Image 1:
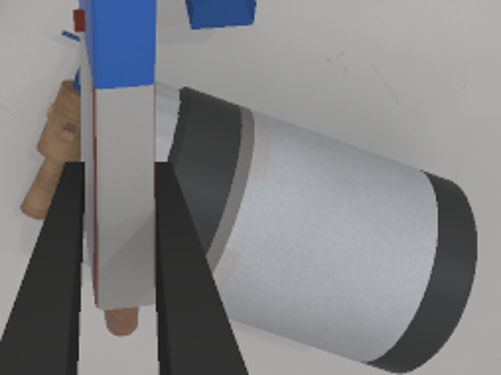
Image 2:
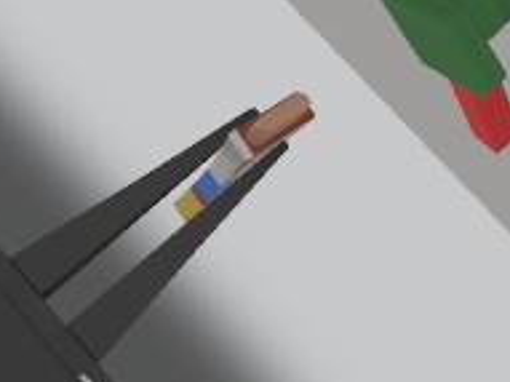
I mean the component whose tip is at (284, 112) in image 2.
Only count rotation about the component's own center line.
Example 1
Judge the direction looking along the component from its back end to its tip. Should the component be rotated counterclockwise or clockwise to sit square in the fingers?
Clockwise
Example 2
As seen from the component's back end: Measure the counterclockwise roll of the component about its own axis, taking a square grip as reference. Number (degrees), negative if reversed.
8
